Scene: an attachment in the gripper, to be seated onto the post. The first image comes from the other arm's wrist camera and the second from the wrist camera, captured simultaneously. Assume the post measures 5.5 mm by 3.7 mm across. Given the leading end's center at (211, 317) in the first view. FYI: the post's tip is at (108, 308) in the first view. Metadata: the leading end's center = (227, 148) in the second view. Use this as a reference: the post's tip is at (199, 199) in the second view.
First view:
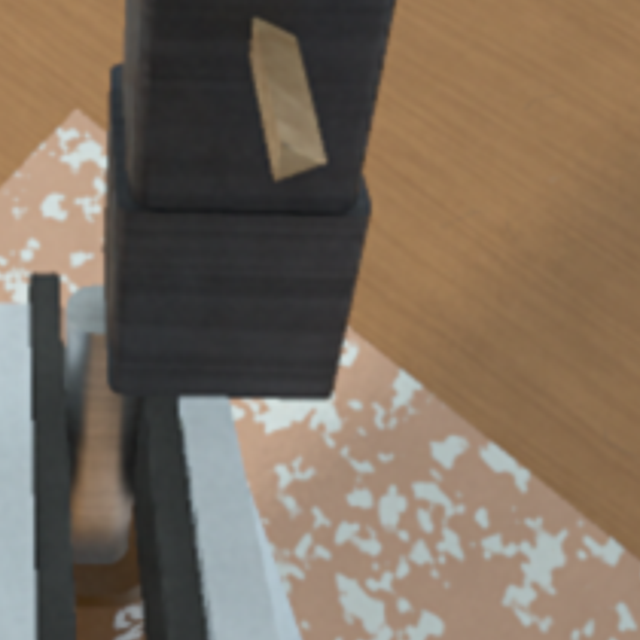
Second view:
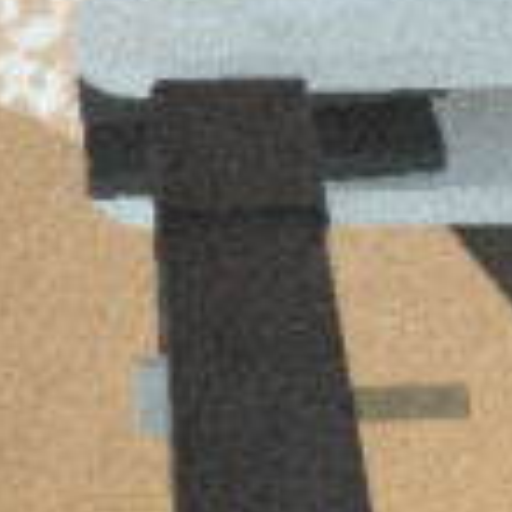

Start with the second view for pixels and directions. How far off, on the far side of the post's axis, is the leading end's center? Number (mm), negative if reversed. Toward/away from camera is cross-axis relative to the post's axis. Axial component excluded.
-6
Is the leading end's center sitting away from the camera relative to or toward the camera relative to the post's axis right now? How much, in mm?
6 mm toward
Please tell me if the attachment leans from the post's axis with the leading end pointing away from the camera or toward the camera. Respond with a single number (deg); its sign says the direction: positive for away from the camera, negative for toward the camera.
-1
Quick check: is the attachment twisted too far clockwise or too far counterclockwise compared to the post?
clockwise
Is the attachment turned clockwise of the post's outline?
Yes.
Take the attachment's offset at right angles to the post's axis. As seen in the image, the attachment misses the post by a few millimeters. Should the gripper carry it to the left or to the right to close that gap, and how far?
To the left, 3 mm
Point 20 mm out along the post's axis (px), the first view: (123, 79)
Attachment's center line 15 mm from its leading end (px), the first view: (230, 146)
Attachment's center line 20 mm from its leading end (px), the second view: (246, 323)
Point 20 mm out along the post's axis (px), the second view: (210, 369)
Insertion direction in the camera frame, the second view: [-0.02, -0.56, 0.83]
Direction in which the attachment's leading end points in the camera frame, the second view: [-0.03, -0.57, 0.82]
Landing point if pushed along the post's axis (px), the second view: (226, 132)
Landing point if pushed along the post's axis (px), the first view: (207, 340)
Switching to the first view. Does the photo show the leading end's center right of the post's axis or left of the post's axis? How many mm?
7 mm right
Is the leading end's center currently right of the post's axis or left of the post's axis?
Right
